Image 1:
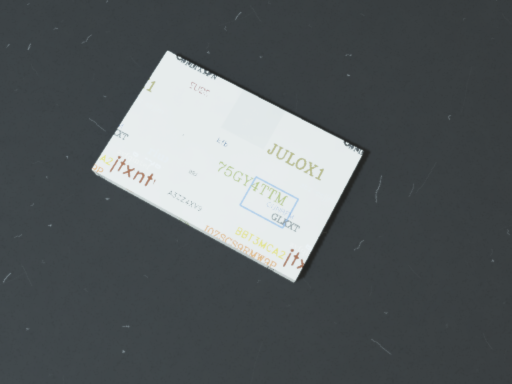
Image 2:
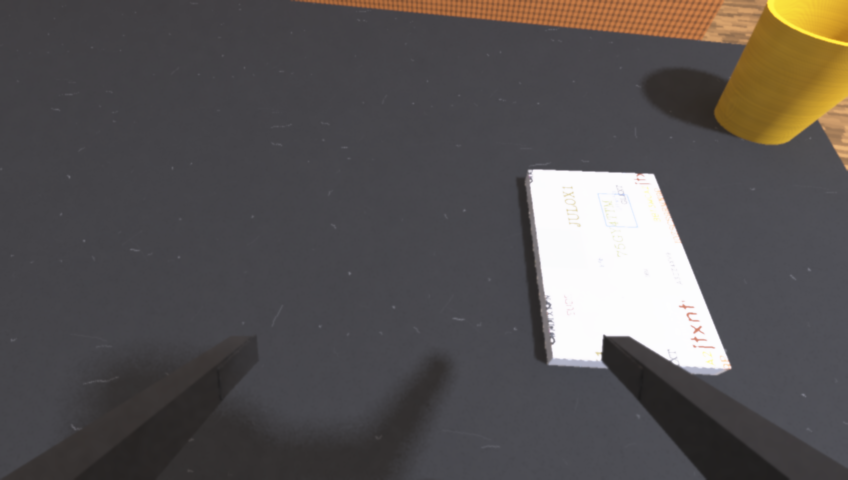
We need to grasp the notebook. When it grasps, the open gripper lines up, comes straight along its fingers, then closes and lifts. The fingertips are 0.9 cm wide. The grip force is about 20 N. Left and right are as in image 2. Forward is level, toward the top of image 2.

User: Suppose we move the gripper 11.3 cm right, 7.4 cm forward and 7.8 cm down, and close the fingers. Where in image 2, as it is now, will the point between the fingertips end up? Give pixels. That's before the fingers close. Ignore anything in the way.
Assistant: (617, 271)

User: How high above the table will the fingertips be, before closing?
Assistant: 1.0 cm

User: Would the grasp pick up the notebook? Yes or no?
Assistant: Yes
